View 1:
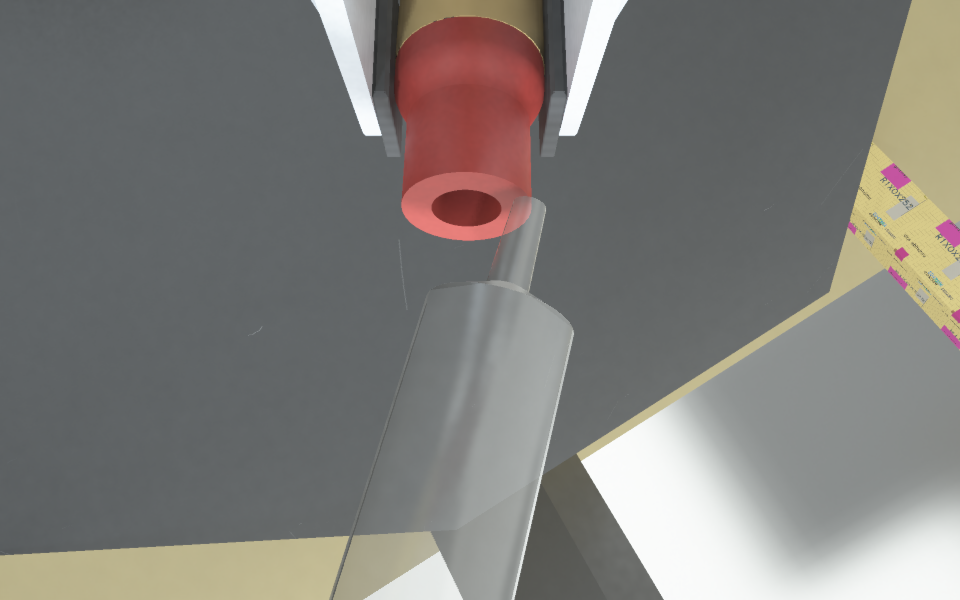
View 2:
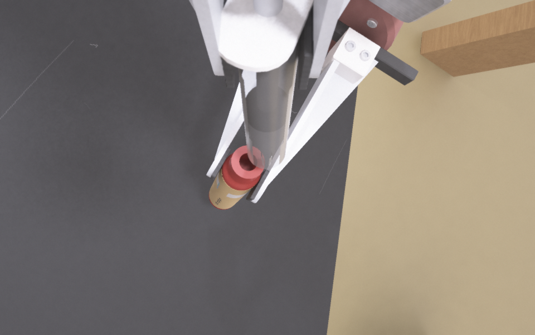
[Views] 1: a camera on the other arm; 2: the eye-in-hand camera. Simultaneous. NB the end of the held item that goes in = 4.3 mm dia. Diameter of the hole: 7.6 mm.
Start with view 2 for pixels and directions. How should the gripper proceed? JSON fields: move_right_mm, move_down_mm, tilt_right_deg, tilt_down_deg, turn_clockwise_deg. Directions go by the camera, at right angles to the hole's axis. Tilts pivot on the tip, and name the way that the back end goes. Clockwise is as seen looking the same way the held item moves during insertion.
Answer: {"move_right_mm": -7.2, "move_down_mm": -0.3, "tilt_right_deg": 12, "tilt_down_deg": 6, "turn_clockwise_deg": 0}
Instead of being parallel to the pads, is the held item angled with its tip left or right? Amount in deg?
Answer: 0°
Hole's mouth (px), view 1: (466, 208)
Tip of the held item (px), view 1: (529, 205)
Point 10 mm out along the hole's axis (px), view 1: (464, 293)
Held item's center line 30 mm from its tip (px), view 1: (450, 494)
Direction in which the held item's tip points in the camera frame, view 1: [0.26, -0.88, 0.39]
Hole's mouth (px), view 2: (248, 161)
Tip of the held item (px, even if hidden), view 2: (266, 162)
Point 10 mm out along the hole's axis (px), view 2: (252, 155)
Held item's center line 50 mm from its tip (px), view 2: (267, 103)
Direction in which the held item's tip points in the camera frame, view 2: [0.00, 0.34, 0.94]
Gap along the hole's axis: 1.4 mm
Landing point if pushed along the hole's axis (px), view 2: (265, 163)
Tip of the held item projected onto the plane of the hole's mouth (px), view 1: (529, 193)
